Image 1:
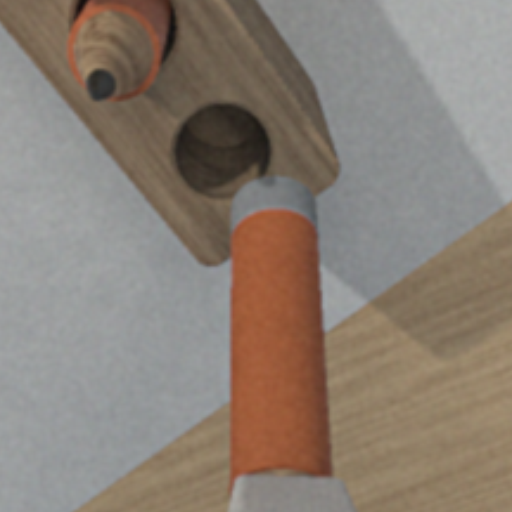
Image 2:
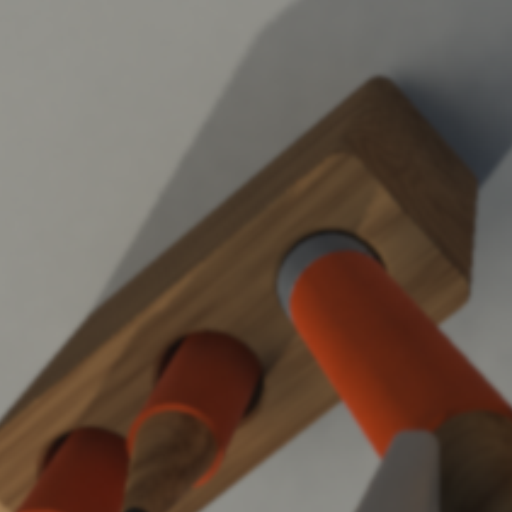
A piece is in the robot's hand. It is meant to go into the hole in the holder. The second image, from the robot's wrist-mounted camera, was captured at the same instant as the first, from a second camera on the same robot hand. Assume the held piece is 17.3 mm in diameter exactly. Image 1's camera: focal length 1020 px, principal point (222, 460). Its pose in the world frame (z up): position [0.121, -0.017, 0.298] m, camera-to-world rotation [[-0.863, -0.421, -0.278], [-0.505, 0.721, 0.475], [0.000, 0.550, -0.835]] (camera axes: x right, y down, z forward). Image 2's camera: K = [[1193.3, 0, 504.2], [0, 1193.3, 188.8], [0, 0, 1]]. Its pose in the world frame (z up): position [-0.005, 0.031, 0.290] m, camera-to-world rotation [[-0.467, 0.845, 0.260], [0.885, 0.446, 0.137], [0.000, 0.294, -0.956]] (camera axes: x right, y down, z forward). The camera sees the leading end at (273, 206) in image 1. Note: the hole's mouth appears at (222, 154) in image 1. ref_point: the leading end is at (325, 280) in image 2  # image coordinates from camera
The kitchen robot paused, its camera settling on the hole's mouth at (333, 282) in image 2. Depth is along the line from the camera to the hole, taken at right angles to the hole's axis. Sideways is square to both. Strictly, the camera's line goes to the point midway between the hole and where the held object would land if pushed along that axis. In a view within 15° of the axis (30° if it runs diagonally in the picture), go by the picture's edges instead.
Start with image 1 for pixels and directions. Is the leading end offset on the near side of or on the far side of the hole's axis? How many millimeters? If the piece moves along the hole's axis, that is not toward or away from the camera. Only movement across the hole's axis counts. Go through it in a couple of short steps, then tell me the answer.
Image 1: leading end at (273, 206), hole at (222, 154)
Image 2: leading end at (325, 280), hole at (333, 282)
Let g be the gap along the axis, d the offset away from image 1's camera, and s the offset to the right in image 1
s ≈ 10.0 mm
In image 1 it looks 10.2 mm out along the axis: 0.29 g + 0.96 d - 0.07 s = 10.2
In image 2 it looks 0.0 mm out along the axis: 0.39 g - 0.43 d - 0.81 s = 0.0
Solving: g = 25.0 mm, d = 3.8 mm
Answer: 3.8 mm to the far side
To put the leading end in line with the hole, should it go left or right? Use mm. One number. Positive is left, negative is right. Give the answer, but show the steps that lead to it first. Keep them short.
Leading end at (273, 206), hole at (222, 154)
Gap along the axis ≈ 25.2 mm
Pushed straight in, it lands at (268, 168)
Its miss has a component of 45.1 px right
Scale that way ≈ 4.5 px/mm
Offset = 45.1 / 4.5 = 10.0 mm
Answer: 10.0
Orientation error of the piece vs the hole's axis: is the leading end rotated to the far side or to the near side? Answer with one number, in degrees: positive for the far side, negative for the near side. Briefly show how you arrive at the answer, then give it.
If it were straight, the piece would be seen about 20° from end-on
It's seen about 42° from end-on
Its back end leans 42 - 20 = 22° to the far side, so its leading end points to the near side
Answer: -22
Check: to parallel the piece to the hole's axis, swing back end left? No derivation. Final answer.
no
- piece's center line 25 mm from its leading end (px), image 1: (276, 297)
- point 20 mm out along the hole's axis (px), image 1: (222, 183)
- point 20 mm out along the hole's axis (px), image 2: (317, 323)
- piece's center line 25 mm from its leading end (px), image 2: (367, 333)
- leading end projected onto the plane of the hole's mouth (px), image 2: (344, 232)
